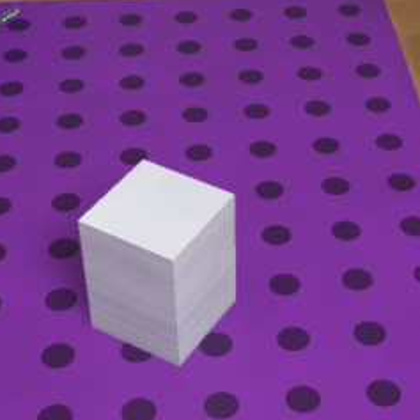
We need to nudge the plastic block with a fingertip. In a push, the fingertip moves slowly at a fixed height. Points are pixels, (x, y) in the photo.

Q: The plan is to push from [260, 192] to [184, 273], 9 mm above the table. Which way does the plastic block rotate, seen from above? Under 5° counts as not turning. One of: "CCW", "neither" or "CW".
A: neither
